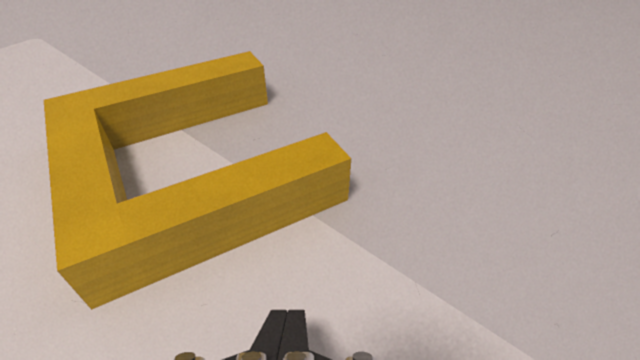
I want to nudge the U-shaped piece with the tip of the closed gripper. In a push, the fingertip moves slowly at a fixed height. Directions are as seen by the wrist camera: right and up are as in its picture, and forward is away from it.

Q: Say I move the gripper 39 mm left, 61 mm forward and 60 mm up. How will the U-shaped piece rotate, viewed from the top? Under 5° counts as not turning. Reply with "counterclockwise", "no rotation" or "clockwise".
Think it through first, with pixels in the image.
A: The push goes from (287, 332) to (219, 159).
In the image, it goes mostly up.
The center of mass is at (167, 155). Projected to the push's height, it's at (161, 139).
The push's line passes right of the center of mass.
Pushing up, right of the center of mass, turns it counterclockwise.
Answer: counterclockwise

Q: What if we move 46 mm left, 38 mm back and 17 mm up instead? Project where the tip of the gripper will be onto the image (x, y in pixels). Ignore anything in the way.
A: (73, 324)

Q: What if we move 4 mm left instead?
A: (277, 332)
